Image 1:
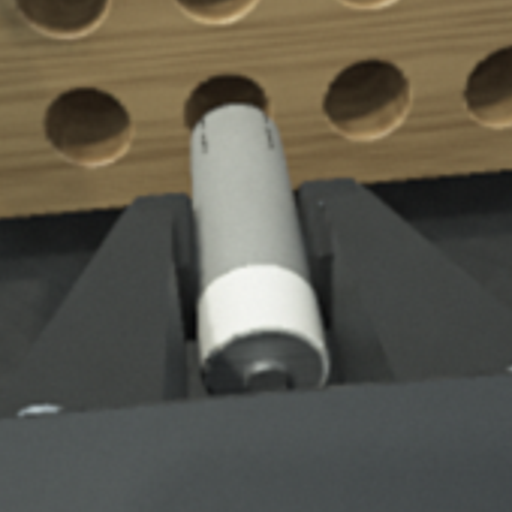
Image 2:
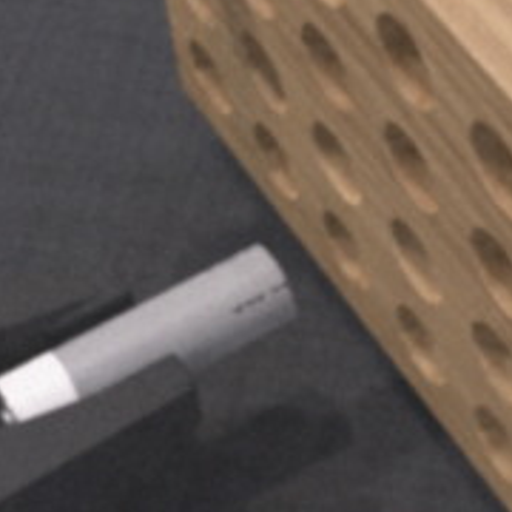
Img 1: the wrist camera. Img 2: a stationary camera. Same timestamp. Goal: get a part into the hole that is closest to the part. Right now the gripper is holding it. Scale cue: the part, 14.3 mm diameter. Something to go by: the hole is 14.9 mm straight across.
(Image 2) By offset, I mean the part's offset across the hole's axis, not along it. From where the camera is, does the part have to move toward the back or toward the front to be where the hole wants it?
back

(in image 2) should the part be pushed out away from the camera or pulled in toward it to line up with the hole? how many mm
pushed out away from the camera, 2.1 mm

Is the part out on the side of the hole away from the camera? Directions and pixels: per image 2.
No
